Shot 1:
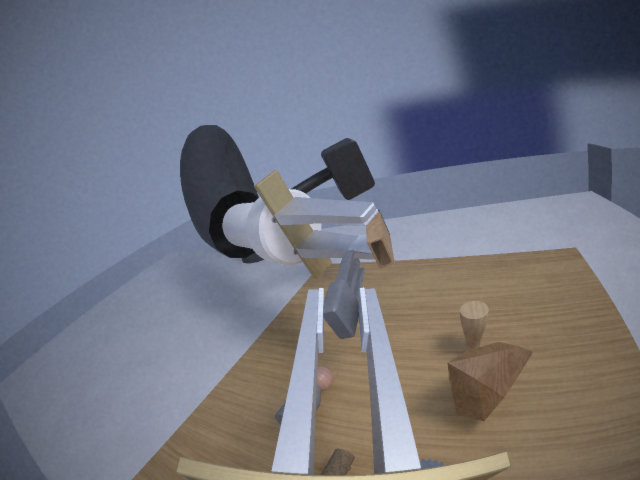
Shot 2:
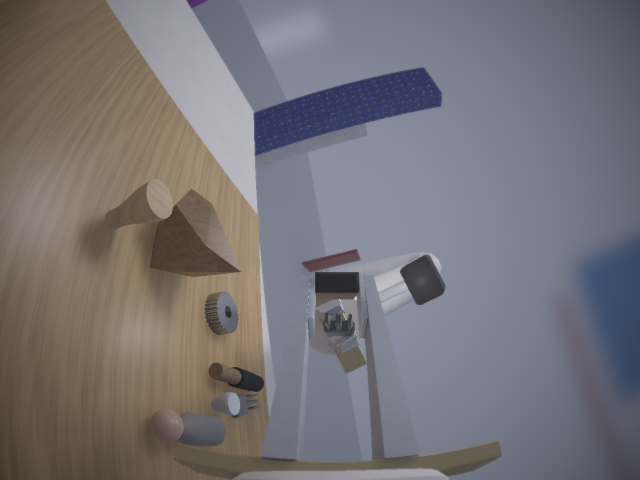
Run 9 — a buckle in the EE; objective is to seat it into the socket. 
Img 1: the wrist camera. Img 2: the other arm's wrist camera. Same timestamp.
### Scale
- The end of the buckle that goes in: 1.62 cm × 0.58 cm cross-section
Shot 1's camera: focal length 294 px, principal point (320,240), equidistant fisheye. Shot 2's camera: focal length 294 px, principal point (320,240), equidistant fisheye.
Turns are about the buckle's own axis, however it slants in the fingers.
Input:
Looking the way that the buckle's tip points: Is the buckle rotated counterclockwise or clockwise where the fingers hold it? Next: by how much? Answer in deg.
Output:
29 degrees counterclockwise
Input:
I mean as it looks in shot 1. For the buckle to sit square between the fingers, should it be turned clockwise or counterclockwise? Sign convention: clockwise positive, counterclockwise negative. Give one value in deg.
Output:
29
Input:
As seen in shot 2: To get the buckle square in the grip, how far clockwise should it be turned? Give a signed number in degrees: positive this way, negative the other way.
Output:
-29
